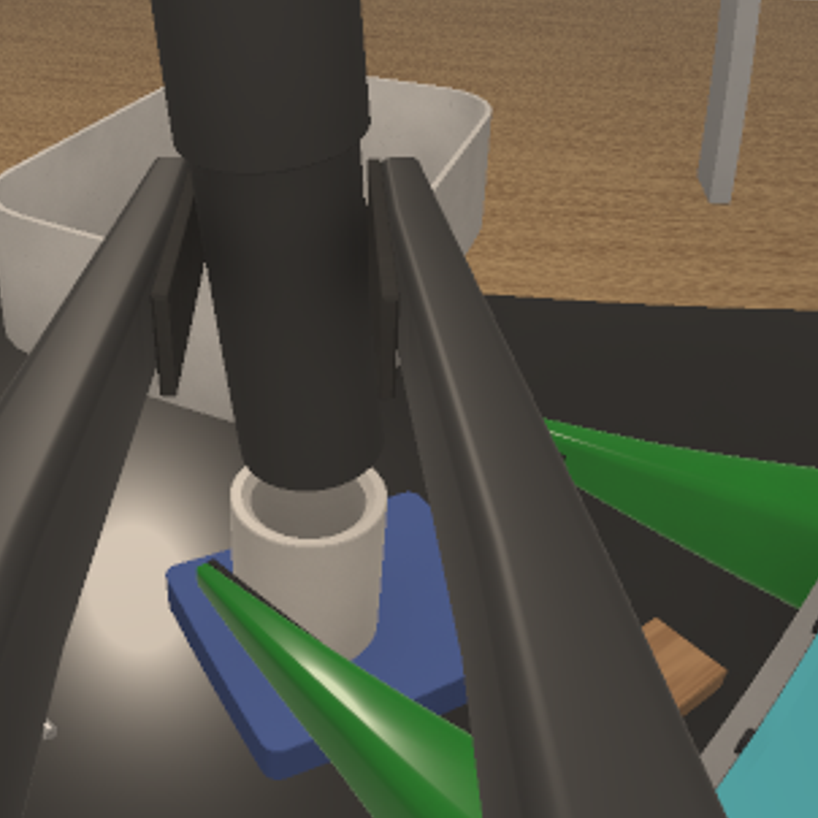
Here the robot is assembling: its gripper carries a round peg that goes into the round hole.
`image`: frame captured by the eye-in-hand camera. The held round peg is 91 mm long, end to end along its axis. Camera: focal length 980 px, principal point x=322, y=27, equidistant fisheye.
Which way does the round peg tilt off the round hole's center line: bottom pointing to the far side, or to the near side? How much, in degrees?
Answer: far side, 4 degrees
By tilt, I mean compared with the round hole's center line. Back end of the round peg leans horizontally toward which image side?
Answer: Left
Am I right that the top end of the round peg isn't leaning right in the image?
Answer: Yes
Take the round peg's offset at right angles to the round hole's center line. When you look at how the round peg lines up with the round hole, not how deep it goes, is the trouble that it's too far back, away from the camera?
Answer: No
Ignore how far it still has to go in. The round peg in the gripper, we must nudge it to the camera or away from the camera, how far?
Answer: Away from the camera, 31.2 mm.
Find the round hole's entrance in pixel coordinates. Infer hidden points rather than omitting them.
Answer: x=308, y=493
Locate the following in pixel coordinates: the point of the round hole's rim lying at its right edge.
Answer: x=367, y=494
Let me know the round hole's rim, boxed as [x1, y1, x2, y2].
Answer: [250, 457, 366, 532]
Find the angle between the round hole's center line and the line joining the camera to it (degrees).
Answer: 48 degrees
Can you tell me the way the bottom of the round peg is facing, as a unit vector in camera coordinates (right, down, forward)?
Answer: [0.09, 0.94, 0.32]
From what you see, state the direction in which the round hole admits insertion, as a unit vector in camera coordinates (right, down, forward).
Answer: [-0.02, 0.97, 0.25]
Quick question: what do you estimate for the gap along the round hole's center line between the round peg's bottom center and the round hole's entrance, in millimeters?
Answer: 39.0 mm
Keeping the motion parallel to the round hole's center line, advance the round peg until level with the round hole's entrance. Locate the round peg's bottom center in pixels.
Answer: x=310, y=592
